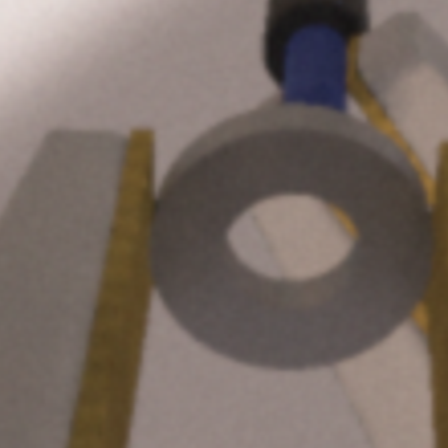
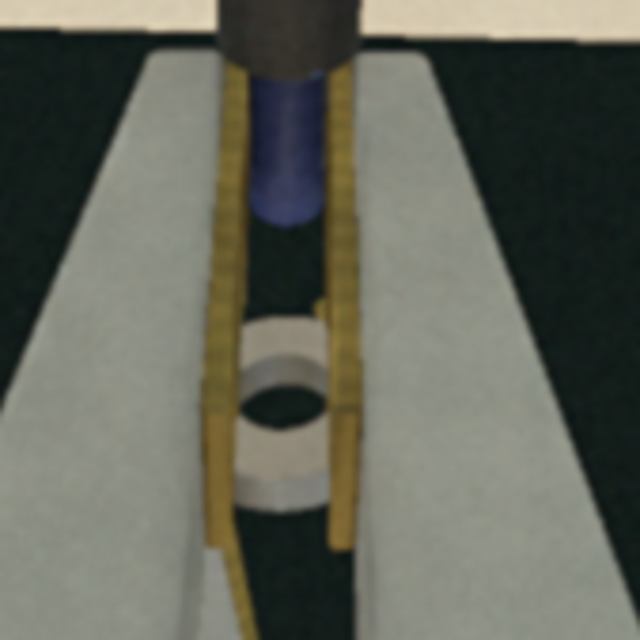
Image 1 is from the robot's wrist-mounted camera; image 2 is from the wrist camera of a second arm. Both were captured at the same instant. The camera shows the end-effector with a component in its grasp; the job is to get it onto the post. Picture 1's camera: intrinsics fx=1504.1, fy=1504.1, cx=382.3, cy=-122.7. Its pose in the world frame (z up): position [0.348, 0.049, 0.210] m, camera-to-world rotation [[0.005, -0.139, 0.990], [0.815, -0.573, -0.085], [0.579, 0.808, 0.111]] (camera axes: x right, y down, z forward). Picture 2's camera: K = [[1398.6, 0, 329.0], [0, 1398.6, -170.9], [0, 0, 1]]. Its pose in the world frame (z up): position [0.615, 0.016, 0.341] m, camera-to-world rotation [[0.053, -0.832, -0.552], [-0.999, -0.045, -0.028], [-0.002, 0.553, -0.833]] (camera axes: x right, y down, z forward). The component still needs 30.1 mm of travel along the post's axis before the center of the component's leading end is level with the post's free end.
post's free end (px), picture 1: (315, 116)
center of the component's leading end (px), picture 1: (292, 224)
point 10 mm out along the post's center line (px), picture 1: (314, 155)
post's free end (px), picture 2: (286, 204)
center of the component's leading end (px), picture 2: (283, 391)
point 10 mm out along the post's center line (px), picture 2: (285, 278)
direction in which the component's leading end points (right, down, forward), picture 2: [-0.03, -0.93, -0.36]
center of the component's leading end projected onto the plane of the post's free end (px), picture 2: (286, 184)
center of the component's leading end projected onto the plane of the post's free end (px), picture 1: (299, 95)
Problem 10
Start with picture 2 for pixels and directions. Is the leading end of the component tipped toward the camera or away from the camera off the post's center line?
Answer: away
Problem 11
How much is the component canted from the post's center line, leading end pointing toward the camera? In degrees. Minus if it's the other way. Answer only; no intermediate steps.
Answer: -6
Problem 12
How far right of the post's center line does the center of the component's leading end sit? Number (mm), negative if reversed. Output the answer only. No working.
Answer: 0
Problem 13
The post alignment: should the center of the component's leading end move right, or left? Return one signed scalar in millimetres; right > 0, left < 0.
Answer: 0
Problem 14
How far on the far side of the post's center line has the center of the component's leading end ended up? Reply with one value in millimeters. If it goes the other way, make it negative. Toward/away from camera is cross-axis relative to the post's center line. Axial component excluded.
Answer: 3
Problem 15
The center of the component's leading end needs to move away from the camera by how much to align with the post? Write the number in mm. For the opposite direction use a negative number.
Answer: -3
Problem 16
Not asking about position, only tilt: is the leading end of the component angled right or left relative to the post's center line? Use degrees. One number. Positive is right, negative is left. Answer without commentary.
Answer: -3
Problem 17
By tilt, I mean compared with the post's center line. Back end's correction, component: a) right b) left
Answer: b
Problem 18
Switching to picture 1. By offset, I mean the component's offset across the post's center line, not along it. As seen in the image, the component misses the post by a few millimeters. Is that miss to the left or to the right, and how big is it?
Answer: To the left, 2 mm
